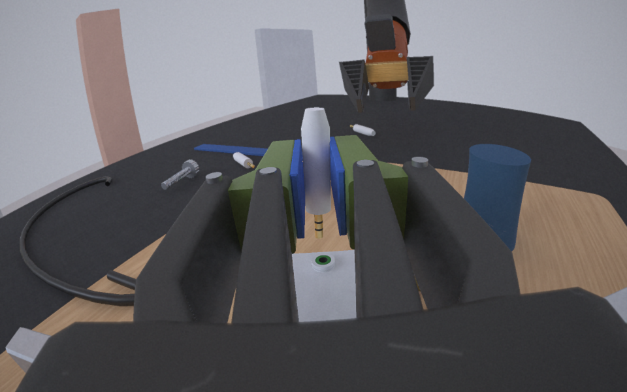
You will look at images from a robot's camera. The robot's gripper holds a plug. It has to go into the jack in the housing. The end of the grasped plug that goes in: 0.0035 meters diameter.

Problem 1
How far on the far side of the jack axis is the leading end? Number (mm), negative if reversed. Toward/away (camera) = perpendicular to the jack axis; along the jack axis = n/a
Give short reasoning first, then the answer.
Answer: Leading end at (319, 237), jack at (323, 259)
Gap along the axis ≈ 14.5 mm
Pushed straight in, it lands at (321, 263)
Its miss has a component of 3.6 px closer to the camera
Scale that way ≈ 1.33 px/mm
Offset = 3.6 / 1.33 = 2.7 mm
=> -2.7
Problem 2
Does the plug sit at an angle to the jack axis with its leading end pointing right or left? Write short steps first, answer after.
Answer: Leading end at (319, 237)
50 mm back along its center line: (315, 120)
If it were straight, that would be at (309, 121)
The difference has a component of 5.5 px right
At about 2.75 px/mm, that's 5.5 / 2.75 = 2.0 mm
Its back end leans asin(2.0 / 50) = 2° that way, so its leading end points left
=> left
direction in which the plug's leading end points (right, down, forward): [0.05, 0.90, 0.44]
